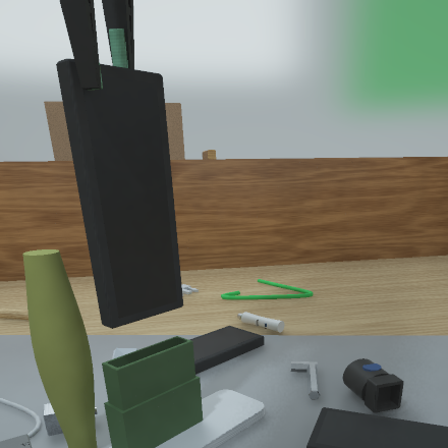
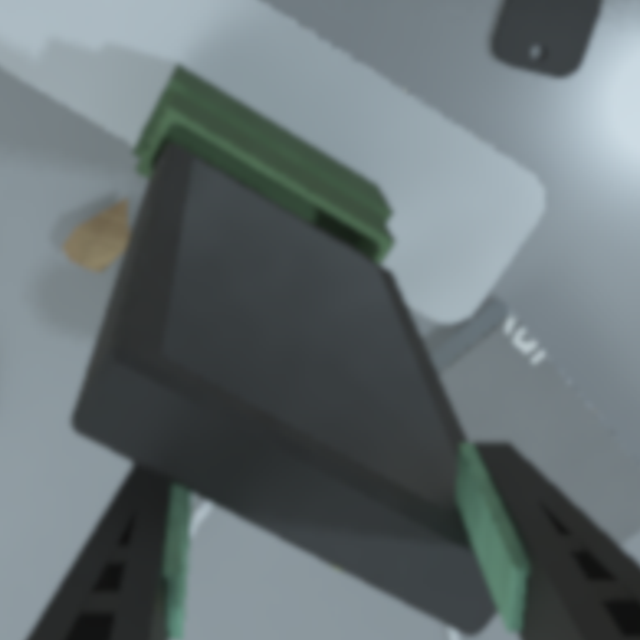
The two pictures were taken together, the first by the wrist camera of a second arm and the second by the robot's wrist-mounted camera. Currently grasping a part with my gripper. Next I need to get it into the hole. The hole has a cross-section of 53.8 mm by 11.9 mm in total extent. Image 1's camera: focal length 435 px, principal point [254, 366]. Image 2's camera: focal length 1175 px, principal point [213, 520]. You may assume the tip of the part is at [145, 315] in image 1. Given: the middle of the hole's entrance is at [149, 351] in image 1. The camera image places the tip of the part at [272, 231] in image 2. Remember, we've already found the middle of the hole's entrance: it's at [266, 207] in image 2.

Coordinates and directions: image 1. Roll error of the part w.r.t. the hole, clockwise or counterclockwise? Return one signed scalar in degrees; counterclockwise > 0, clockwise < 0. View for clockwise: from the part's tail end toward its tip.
0
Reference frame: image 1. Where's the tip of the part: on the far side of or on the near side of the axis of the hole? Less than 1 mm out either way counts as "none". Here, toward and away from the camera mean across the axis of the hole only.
none
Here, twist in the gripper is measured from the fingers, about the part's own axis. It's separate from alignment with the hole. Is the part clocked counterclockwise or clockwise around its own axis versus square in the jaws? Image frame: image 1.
Clockwise
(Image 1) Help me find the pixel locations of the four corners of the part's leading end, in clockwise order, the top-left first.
[104, 325], [173, 304], [182, 307], [112, 328]
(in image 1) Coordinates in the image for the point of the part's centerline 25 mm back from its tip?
[139, 274]
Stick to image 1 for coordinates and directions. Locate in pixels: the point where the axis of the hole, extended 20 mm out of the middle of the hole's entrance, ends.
[145, 320]
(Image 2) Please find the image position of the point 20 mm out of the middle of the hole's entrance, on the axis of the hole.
[269, 228]
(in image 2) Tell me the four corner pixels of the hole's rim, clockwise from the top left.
[172, 118], [384, 245], [355, 290], [145, 168]
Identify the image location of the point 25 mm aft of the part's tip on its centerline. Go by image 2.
[276, 263]
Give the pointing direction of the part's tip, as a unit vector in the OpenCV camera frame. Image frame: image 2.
[0.02, -0.46, 0.89]
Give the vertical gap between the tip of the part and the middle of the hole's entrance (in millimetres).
23
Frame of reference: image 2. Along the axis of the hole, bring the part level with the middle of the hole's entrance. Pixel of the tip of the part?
[268, 206]
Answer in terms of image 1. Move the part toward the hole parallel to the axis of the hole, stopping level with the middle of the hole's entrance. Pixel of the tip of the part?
[149, 351]
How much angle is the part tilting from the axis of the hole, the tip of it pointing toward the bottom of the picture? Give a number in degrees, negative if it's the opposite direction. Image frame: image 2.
0
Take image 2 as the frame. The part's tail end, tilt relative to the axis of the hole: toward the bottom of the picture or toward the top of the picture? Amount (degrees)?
0°
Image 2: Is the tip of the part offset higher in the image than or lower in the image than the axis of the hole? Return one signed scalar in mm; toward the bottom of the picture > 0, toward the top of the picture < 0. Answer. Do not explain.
0
